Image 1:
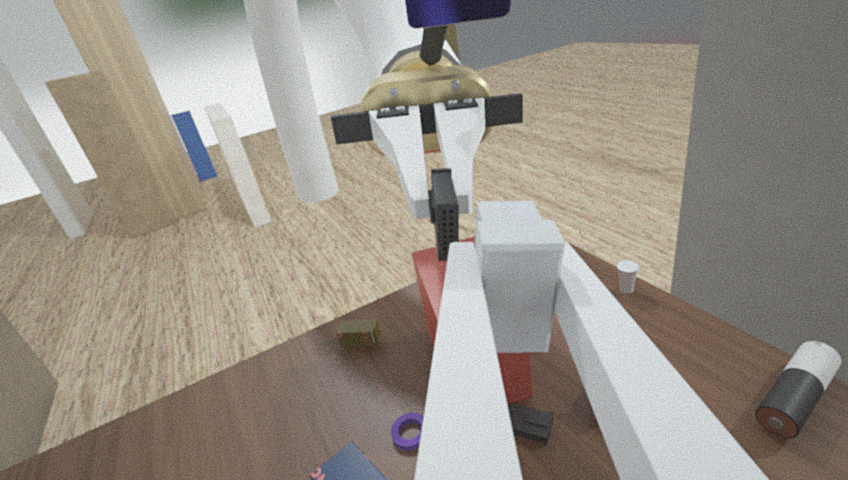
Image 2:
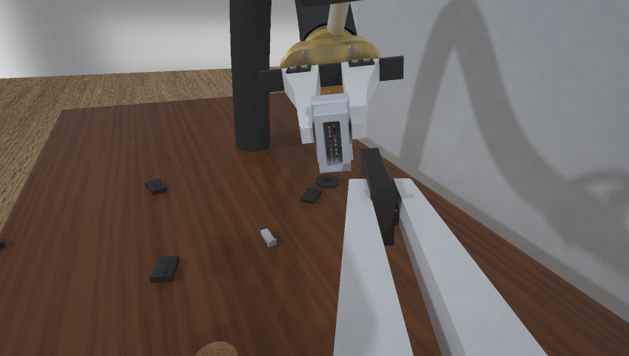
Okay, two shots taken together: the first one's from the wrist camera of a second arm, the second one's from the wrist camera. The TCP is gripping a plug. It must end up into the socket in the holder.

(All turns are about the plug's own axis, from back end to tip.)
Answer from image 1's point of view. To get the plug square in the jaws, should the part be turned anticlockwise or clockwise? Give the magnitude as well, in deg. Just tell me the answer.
Anticlockwise, 4 degrees
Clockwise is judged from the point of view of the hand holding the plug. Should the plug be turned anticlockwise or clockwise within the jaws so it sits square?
Clockwise
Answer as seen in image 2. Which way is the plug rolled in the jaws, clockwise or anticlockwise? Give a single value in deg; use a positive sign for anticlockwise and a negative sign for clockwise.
4
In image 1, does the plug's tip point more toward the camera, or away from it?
Toward
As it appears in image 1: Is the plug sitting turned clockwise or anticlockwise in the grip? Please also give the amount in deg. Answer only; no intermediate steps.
Clockwise, 4 degrees
